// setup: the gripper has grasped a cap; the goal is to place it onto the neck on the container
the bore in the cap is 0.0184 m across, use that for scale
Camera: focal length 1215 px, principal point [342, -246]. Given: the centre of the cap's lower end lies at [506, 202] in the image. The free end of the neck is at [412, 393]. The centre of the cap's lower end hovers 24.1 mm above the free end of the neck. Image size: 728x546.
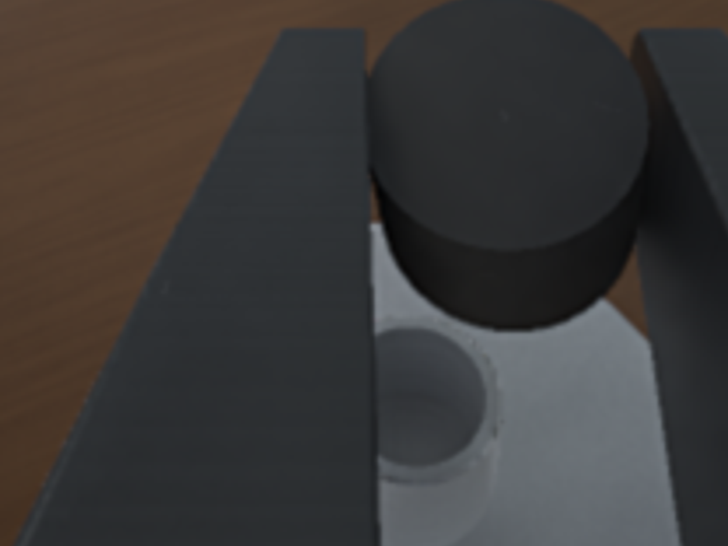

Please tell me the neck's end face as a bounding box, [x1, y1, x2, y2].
[322, 312, 502, 484]

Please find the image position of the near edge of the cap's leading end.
[503, 334]

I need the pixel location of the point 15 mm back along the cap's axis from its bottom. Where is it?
[502, 113]

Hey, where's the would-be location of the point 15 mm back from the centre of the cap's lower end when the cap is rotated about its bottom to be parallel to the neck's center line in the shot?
[519, 76]

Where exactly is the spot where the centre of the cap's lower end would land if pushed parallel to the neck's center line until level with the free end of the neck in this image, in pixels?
[490, 371]

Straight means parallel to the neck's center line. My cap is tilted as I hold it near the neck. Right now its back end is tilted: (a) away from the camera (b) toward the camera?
b

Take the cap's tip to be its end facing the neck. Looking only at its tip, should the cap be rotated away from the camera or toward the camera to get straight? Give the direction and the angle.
Toward the camera, 15°

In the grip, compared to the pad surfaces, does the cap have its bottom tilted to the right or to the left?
Right

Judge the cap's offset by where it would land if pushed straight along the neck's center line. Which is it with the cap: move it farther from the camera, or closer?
Move it closer to the camera, 3 mm.

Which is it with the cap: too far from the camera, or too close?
Too far from the camera, 3 mm.
